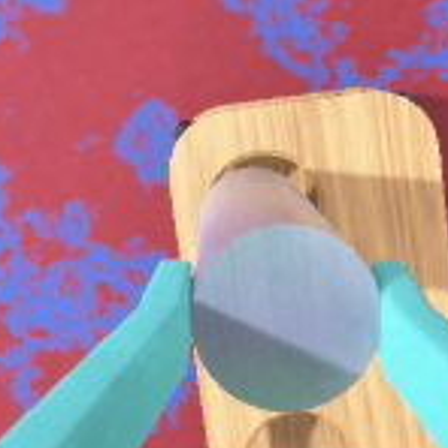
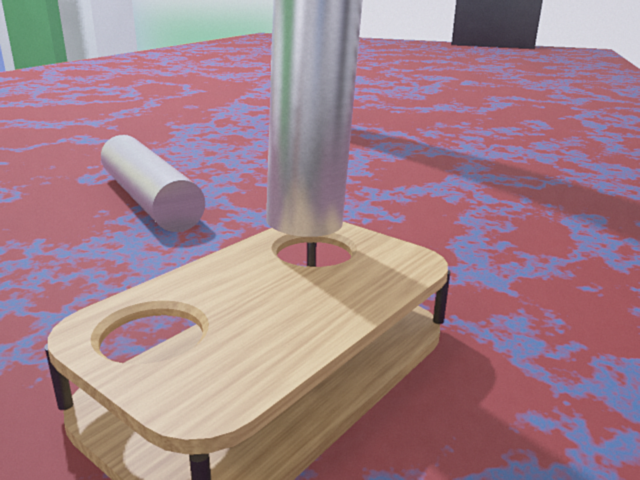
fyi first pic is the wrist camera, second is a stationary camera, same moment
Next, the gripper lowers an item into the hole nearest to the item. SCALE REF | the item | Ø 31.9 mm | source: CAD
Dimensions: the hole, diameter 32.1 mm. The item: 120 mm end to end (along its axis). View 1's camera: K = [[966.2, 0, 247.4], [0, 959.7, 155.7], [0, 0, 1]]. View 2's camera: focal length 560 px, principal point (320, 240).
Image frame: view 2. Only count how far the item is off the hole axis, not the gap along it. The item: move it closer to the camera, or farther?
Closer
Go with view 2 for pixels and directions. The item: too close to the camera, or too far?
Too far
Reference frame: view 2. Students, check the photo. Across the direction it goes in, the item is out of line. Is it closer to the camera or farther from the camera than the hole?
Farther
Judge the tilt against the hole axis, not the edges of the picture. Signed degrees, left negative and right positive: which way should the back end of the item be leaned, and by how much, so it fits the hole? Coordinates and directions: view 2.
-3°
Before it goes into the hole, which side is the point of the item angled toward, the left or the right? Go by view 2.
It's angled toward the left.
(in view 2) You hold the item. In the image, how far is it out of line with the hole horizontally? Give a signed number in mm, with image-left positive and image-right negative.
+4 mm
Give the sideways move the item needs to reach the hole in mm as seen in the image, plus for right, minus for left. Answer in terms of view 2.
+4 mm
